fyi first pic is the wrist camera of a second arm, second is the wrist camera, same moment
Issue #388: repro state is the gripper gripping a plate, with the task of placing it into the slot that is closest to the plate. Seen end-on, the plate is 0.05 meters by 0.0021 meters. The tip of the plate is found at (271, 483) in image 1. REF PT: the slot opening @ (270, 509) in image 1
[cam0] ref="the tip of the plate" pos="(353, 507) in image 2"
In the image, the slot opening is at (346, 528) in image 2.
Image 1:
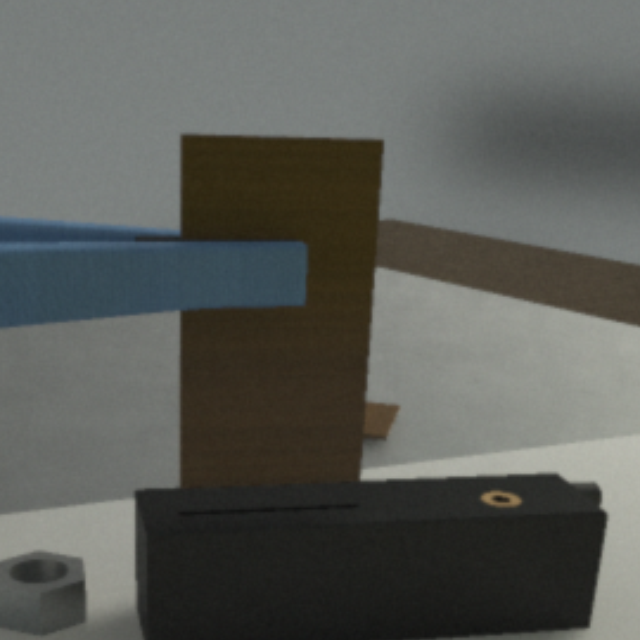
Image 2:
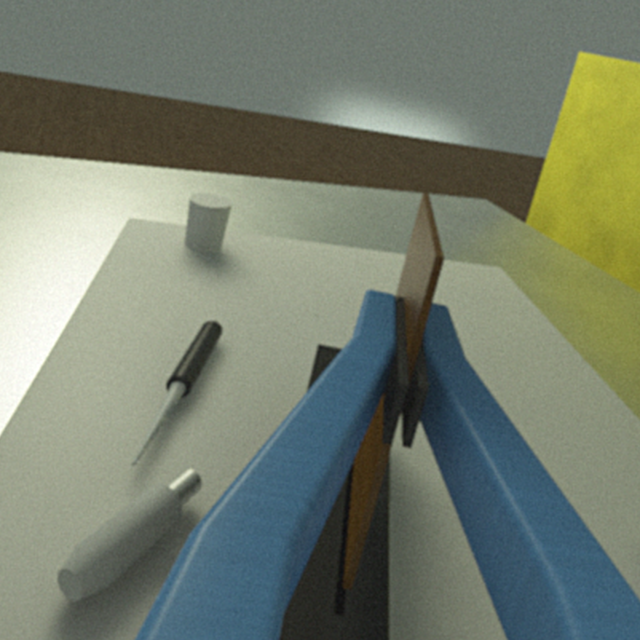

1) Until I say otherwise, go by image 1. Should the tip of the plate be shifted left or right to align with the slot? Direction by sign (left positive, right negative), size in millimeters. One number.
0.0
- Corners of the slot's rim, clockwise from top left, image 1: (178, 511), (357, 504), (359, 507), (179, 515)
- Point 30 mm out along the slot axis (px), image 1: (273, 404)
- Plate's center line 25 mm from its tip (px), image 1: (274, 394)
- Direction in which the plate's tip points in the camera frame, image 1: [-0.04, 0.92, 0.40]
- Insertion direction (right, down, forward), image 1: [-0.04, 0.92, 0.40]
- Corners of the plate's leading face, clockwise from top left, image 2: (355, 446), (361, 447), (351, 589), (343, 588)
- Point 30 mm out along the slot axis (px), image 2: (370, 441)
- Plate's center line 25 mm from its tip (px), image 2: (373, 433)
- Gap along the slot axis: 7.7 mm
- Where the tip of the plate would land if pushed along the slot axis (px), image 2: (347, 528)
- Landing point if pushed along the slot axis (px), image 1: (270, 509)
